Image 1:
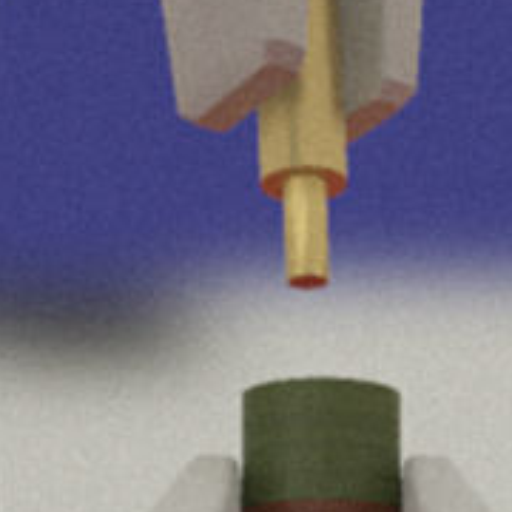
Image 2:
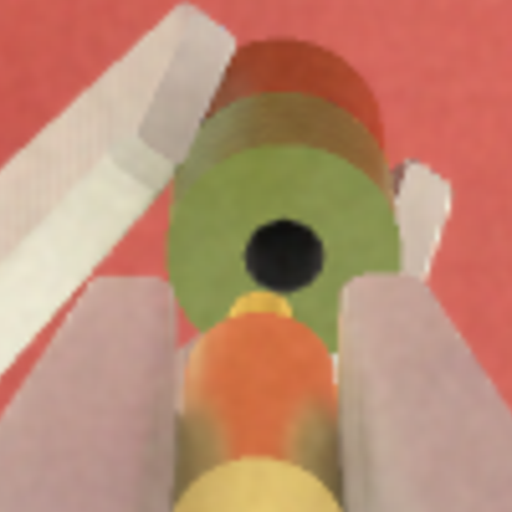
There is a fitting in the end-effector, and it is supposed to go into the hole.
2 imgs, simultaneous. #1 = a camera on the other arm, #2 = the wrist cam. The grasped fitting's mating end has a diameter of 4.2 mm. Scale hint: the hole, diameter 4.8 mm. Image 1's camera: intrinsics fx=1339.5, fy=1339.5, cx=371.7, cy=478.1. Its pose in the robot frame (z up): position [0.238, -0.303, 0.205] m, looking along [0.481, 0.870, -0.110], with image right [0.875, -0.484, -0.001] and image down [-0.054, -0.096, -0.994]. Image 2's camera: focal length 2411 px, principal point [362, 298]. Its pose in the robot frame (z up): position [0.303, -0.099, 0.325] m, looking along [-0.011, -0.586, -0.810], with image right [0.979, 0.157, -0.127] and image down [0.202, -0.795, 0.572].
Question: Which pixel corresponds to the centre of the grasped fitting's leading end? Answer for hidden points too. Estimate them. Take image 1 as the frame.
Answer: [308, 282]
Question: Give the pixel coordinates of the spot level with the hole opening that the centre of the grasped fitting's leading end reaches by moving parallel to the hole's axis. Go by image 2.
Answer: [260, 256]
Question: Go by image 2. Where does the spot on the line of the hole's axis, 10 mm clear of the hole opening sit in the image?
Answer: [286, 316]
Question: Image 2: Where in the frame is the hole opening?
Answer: [284, 256]
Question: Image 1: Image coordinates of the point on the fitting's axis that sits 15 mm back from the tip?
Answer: [302, 138]
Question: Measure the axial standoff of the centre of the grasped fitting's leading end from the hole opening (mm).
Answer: 11.1
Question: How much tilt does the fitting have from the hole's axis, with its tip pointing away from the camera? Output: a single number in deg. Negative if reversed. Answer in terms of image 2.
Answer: 3
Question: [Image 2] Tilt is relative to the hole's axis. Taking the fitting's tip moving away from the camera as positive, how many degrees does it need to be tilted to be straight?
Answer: -3°
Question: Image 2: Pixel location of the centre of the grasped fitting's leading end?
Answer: [261, 323]
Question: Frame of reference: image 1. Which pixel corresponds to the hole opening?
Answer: [321, 396]
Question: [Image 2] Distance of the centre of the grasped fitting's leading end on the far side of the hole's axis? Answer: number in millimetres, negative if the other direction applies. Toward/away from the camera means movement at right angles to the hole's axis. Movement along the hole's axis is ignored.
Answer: 0.0
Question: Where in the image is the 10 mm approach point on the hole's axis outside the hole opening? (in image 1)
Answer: [321, 295]
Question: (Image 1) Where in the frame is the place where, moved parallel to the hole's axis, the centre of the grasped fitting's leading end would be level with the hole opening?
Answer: [308, 394]
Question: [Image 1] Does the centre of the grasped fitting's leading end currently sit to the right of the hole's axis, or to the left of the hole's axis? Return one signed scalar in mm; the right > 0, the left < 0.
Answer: -1.2
